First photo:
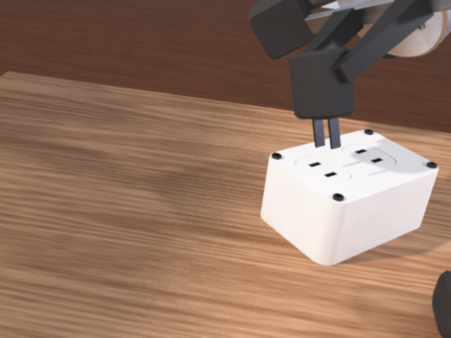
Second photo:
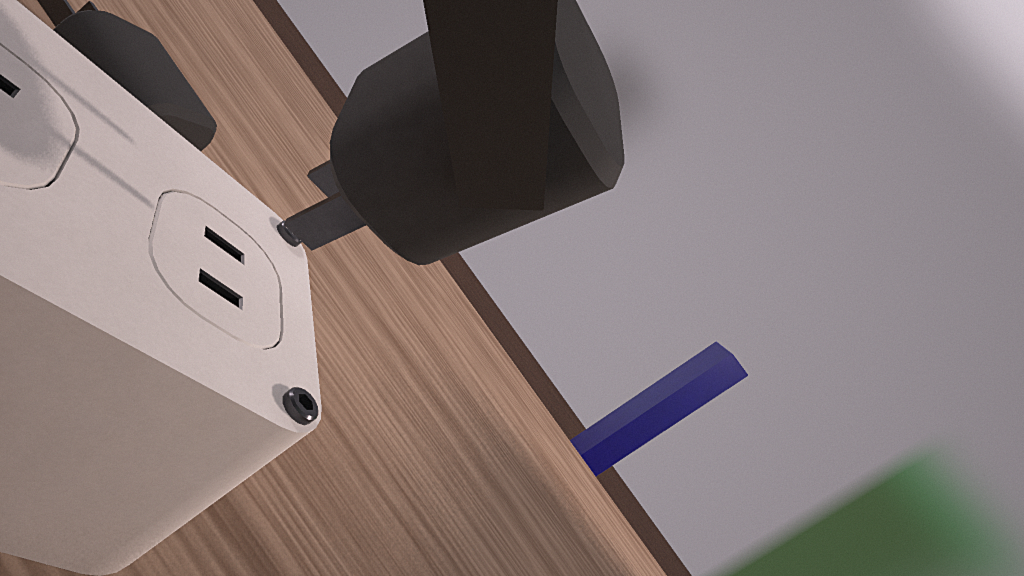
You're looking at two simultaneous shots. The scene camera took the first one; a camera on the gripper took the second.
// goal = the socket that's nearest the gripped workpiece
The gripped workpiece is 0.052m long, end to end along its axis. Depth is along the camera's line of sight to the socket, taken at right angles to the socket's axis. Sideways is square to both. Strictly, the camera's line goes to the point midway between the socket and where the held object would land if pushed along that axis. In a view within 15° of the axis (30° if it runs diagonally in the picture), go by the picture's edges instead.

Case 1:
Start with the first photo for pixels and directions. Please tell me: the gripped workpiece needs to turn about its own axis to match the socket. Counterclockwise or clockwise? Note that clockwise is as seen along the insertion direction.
Counterclockwise
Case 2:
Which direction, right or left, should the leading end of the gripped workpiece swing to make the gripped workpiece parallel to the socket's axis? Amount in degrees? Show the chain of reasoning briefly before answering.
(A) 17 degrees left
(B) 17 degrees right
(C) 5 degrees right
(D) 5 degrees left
Leading end at [327, 147]
50 mm back along its center line: [318, 54]
If it were straight, that would be at [346, 58]
The difference has a component of 28.9 px left
At about 1.98 px/mm, that's 28.9 / 1.98 = 14.6 mm
Its tail end leans asin(14.6 / 50) = 17° that way, so its leading end points right
Final answer: A
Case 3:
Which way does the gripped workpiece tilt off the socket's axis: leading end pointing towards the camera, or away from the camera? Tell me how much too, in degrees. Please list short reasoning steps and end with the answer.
If it were straight, the gripped workpiece would be seen about 65° from end-on
It's seen about 80° from end-on
Its tail end leans 80 - 65 = 15° away from the camera, so its leading end points towards the camera
Final answer: 15 degrees towards
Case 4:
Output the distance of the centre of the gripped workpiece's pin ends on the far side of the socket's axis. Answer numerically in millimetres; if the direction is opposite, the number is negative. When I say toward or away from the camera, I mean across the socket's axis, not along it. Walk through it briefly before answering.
The first photo: leading end at [327, 147], socket at [322, 169]
The second photo: leading end at [308, 210], socket at [223, 266]
Let g be the gap along the axis, d the offset away from the first photo's camera, and s the offset to the right in the first photo
s ≈ 0.4 mm
In the first photo it looks 12.1 mm out along the axis: 0.89 g + 0.46 d = 12.1
In the second photo it looks 16.1 mm out along the axis: 0.89 g - 0.4 d + 0.2 s = 16.1
Solving: g = 16.0 mm, d = -4.6 mm
Final answer: -4.6
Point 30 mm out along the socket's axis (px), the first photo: [332, 120]
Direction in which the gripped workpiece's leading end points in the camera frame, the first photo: [0.14, 0.97, 0.20]
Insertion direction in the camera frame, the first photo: [-0.09, 0.87, 0.48]
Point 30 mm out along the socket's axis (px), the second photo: [363, 153]
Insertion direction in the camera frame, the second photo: [-0.80, 0.58, 0.15]
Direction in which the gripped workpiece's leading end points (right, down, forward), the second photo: [-0.86, 0.31, 0.41]
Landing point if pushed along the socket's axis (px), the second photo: [239, 266]
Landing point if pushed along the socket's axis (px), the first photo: [322, 173]
